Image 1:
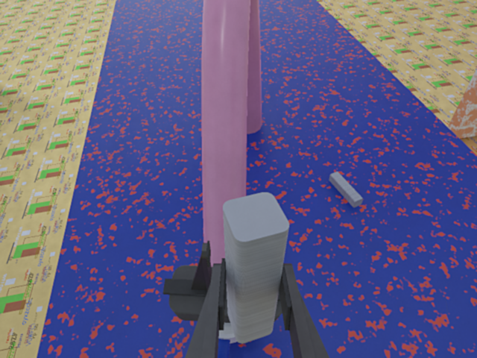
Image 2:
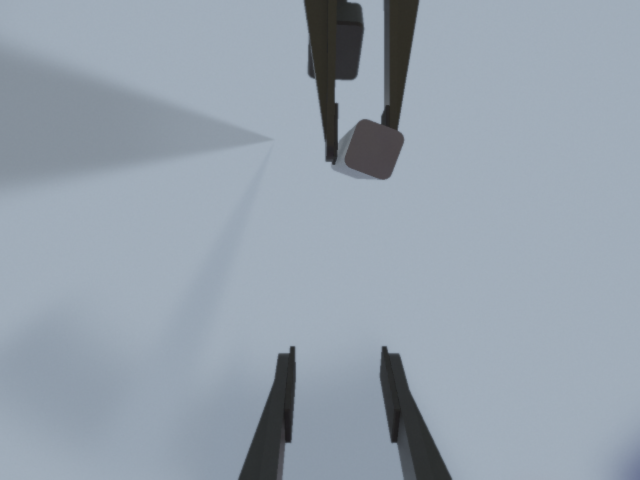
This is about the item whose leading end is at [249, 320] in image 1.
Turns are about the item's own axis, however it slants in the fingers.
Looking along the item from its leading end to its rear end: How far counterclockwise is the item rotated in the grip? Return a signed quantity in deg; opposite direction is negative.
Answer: -18
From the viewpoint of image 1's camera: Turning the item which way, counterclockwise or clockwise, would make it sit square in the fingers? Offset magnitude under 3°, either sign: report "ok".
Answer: Clockwise
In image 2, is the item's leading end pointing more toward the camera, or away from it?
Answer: Toward
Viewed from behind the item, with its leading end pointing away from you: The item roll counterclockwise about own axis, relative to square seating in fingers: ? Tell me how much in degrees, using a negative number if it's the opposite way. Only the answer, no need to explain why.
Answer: 18
